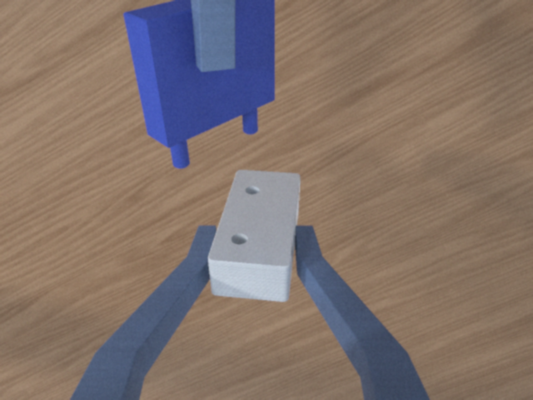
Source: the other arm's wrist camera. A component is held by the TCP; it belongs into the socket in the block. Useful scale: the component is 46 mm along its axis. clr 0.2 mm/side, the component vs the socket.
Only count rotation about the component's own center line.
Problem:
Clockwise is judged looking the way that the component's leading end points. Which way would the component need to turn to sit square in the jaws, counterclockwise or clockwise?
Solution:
Clockwise
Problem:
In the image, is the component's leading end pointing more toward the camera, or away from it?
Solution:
Away
